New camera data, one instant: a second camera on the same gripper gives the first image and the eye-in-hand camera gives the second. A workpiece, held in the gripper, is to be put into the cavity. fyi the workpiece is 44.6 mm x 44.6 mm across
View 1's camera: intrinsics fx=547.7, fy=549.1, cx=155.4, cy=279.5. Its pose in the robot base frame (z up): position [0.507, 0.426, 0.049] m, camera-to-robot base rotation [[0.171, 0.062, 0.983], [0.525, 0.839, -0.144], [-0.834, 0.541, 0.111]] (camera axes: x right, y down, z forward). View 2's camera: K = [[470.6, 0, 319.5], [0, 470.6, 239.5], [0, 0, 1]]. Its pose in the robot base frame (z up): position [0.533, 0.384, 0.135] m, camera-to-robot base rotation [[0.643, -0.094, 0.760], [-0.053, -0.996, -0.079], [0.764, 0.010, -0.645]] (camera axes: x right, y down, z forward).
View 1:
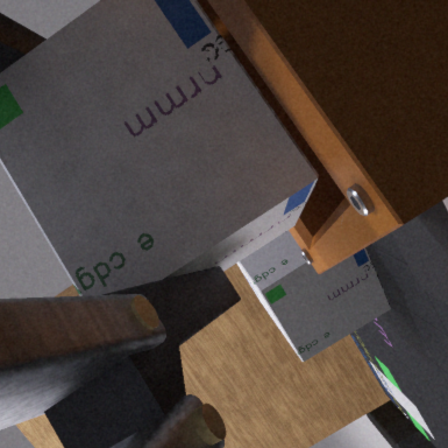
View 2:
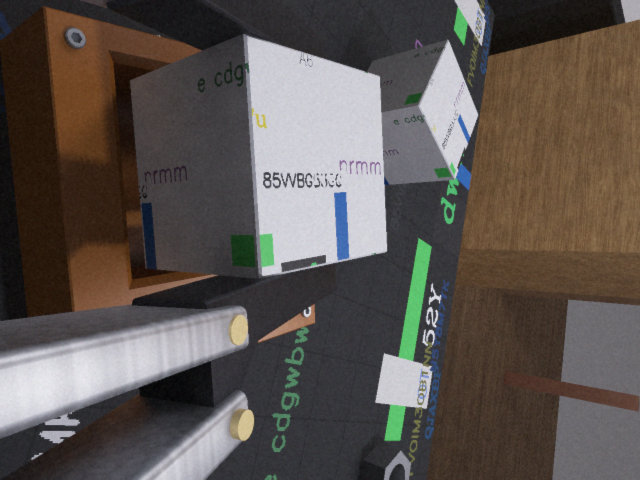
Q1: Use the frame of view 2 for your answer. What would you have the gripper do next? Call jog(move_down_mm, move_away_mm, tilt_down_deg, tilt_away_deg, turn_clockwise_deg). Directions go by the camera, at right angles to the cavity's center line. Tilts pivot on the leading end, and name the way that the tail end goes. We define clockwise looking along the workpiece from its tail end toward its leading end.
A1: jog(-0.7, 1.2, 0, 0, 0)

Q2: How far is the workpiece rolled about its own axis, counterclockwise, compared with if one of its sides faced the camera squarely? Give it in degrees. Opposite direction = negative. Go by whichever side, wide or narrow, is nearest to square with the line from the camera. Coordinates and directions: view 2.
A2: -6

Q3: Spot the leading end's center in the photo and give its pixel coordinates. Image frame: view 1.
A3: [242, 112]

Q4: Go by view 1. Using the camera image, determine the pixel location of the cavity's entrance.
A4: [245, 117]

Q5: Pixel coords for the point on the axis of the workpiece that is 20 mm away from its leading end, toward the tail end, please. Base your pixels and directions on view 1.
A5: [157, 169]

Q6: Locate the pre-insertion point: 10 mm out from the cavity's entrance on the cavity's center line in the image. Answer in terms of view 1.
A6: [202, 146]

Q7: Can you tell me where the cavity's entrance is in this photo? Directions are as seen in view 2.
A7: [215, 173]

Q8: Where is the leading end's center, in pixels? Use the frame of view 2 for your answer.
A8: [212, 176]

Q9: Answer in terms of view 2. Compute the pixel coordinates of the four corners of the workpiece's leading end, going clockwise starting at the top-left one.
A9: [131, 83], [265, 105], [274, 247], [146, 266]

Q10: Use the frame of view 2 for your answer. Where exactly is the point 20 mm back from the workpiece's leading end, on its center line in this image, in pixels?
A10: [262, 170]

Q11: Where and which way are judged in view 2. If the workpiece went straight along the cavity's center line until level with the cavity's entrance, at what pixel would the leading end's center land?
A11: [212, 176]

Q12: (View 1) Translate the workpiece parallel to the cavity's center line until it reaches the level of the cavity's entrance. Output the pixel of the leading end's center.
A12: [242, 112]

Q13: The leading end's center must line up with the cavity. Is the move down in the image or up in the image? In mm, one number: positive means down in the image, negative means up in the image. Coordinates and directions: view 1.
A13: 1.1

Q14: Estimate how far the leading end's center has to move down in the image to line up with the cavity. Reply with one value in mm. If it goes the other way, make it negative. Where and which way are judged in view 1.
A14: 1.1

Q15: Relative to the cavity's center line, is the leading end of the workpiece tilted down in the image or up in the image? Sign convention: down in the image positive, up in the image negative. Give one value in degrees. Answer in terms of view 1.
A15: 0
